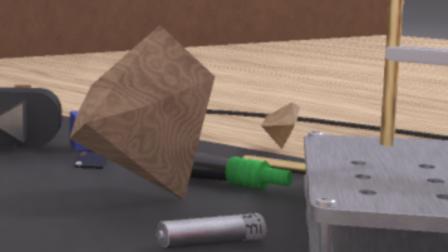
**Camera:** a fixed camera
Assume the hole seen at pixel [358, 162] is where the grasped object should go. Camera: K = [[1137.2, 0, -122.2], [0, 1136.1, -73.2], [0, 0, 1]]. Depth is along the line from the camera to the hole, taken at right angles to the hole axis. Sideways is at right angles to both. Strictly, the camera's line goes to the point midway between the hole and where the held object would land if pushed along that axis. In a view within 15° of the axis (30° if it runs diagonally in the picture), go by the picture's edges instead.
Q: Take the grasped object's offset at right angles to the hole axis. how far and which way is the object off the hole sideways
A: 11.3 mm right
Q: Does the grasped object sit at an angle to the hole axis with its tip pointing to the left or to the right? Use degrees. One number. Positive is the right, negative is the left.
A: -4
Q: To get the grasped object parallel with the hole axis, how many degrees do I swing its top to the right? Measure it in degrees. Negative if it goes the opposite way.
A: -4
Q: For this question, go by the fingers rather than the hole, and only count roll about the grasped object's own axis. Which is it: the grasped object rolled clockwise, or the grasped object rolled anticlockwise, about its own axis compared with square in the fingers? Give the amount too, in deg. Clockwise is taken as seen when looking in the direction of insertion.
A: Unclear from this view: somewhere between 1° anticlockwise and 30° anticlockwise. I'd look again from closer, or from another side.
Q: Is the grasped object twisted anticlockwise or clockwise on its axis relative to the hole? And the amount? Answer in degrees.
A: Hard to tell from this view: somewhere between 1° anticlockwise and 30° anticlockwise. I'd look again from closer, or from another side.
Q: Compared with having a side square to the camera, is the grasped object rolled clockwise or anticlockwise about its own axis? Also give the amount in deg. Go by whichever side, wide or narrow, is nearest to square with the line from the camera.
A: Unclear from this view: probably between 11° anticlockwise and 40° anticlockwise. I'd look again from closer, or from another side.
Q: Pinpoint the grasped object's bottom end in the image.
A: x=386, y=144
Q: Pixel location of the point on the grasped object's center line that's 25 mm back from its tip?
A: x=390, y=86
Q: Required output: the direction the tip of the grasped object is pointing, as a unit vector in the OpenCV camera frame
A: [-0.06, 1.00, 0.01]
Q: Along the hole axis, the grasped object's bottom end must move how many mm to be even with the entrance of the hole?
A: 8.4 mm
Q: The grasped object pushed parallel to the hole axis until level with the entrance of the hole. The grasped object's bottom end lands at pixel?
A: x=386, y=164
